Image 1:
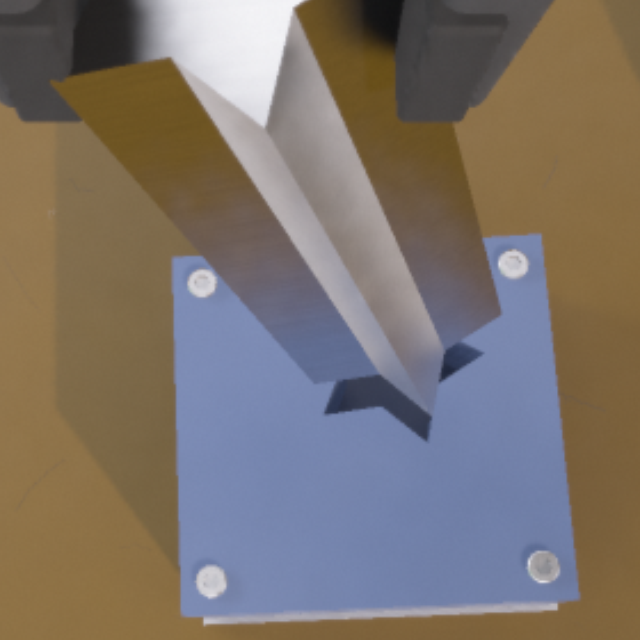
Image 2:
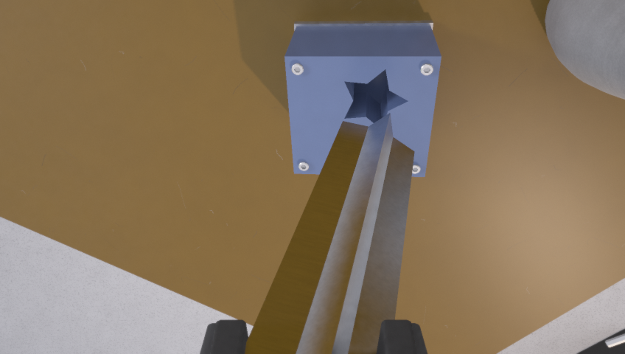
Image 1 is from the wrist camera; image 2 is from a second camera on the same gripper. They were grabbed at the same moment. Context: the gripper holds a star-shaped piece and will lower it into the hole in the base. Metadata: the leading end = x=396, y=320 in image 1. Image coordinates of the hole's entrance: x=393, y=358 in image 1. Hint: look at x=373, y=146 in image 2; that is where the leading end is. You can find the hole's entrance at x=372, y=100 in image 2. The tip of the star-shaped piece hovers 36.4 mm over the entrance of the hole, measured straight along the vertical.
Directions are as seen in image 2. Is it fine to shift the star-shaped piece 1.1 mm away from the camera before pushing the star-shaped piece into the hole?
Not yet. That move goes the wrong way. Tilt the star-shaped piece's back end 8.1° right and 4.0° away from the camera, pivoting on its leading end. Roll it 2.3° counterclockwise, as seen from its back end. Move the star-shaped piece 1.1 mm towards the camera. Then guide it straight in.
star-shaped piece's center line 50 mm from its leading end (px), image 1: x=337, y=208
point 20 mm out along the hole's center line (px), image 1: x=394, y=335
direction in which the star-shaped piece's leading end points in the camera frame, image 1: [0.24, 0.33, 0.91]
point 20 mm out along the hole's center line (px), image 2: x=373, y=122
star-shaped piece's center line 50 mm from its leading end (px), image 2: x=351, y=226
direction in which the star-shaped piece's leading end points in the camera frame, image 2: [0.24, -0.53, 0.81]
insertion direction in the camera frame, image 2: [0.10, -0.59, 0.80]
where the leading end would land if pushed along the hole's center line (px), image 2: x=372, y=103
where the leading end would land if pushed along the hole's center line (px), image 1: x=394, y=364
